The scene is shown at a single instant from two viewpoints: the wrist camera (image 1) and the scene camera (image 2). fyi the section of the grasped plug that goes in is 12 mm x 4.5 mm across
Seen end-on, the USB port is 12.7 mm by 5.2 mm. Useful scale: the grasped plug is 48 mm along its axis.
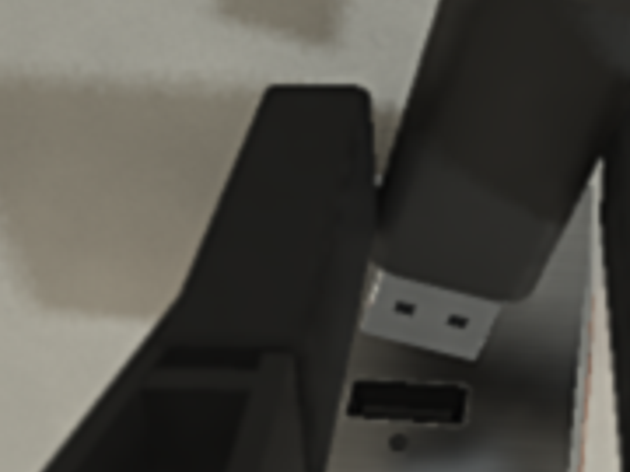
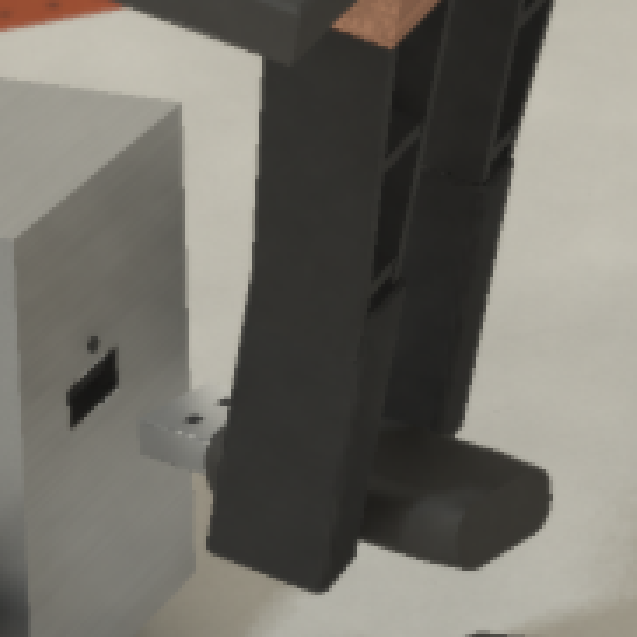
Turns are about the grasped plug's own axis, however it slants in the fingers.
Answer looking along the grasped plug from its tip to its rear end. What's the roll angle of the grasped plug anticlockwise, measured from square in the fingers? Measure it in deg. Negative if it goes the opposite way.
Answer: 4.2
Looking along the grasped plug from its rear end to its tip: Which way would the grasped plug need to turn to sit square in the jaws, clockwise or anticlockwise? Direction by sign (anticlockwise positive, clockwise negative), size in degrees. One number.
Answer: 4.2
